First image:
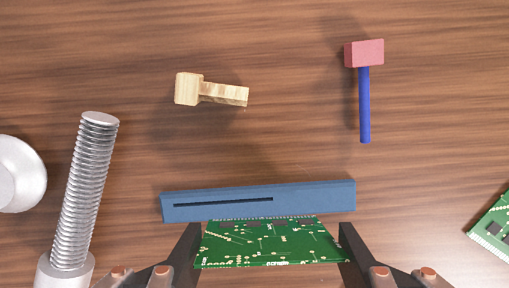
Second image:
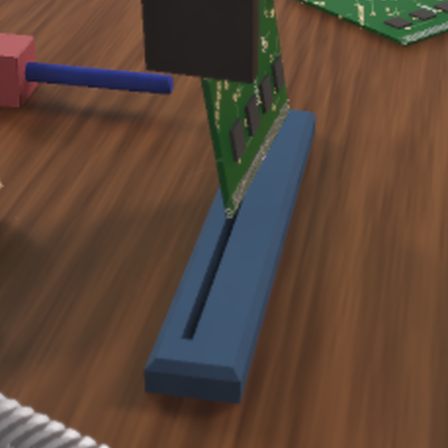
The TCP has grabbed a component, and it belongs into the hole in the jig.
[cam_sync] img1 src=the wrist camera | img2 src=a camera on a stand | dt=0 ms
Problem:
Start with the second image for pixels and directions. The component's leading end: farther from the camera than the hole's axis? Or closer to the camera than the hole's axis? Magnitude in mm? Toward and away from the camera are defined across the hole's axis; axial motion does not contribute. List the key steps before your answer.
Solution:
The second image: leading end at (261, 159), hole at (217, 256)
The first image: leading end at (262, 218), hole at (222, 202)
Let g be the gap along the axis, d the offset away from the second image's camera, and s the offset to the right in the second image
s ≈ 9.7 mm
In the second image it looks 23.5 mm out along the axis: 0.83 g + 0.56 d - 0.01 s = 23.5
In the first image it looks 24.2 mm across the axis (right is positive): 0.88 d + 0.48 s = 24.2
Solving: g = 13.4 mm, d = 22.2 mm
Answer: 22.2 mm farther

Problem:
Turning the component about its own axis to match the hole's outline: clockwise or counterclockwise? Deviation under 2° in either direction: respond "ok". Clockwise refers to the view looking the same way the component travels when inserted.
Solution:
Counterclockwise

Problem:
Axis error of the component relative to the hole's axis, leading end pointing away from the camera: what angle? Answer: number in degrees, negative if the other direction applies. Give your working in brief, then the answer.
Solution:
If it were straight, the component would be seen about 61° from end-on
It's seen about 67° from end-on
Its back end leans 67 - 61 = 6° farther from the camera, so its leading end points closer to the camera
Answer: -6

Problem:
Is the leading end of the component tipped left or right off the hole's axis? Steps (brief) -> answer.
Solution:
Leading end at (261, 159)
10 mm back along its center line: (254, 121)
If it were straight, that would be at (262, 122)
The difference has a component of 7.5 px left
At about 4.26 px/mm, that's 7.5 / 4.26 = 1.8 mm
Its back end leans asin(1.8 / 10) = 10° that way, so its leading end points right
Answer: Right
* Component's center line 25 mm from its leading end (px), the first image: (265, 232)
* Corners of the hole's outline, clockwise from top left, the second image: (237, 189), (246, 190), (192, 339), (181, 337)
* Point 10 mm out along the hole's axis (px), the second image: (217, 219)
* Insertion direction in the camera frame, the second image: [-0.07, 0.84, 0.53]
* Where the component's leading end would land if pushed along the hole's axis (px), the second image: (259, 206)
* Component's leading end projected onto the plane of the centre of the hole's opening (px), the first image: (262, 208)
